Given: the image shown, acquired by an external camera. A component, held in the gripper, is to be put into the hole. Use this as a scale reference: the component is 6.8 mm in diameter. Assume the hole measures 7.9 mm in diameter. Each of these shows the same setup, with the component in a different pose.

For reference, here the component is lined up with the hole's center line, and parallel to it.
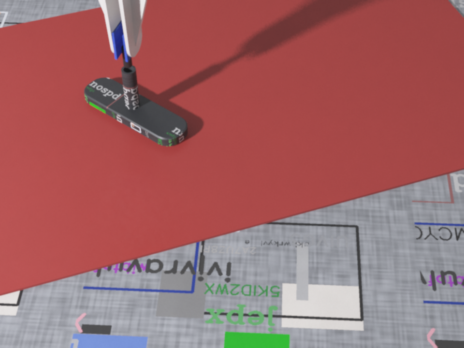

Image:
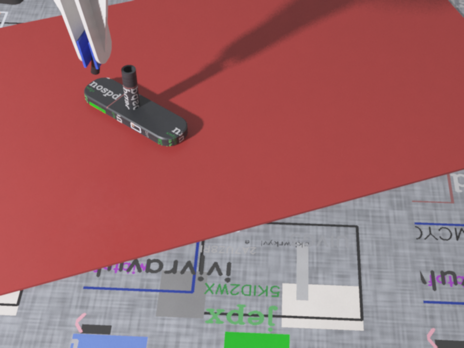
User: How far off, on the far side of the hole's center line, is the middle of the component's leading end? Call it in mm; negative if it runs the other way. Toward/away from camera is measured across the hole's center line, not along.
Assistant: -8.4
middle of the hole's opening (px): (128, 69)

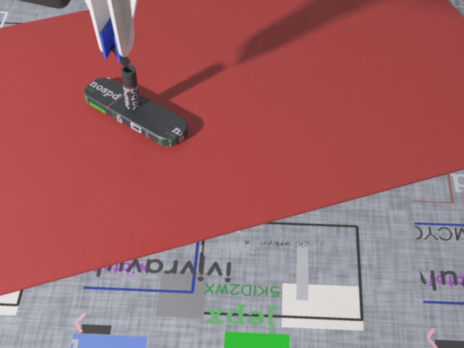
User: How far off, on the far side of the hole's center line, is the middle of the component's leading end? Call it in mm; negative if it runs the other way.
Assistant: -7.7
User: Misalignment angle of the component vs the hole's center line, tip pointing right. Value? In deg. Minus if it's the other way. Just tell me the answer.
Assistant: 27
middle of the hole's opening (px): (128, 69)

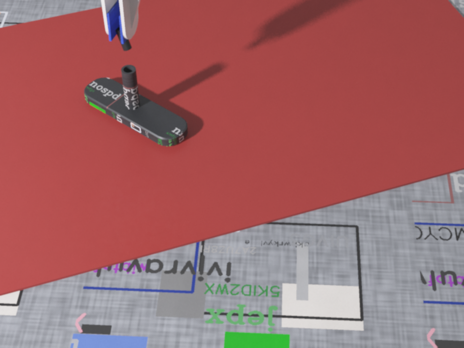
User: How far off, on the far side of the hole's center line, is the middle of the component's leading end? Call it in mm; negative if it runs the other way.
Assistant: 3.4
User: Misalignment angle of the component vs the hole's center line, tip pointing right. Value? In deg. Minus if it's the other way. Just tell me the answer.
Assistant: 14
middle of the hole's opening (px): (128, 69)

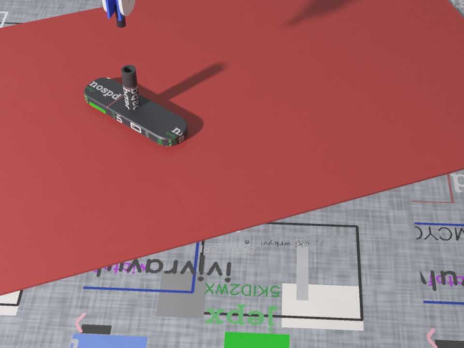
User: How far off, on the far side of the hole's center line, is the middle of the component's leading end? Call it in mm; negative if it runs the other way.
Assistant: 4.2
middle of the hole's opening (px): (128, 69)
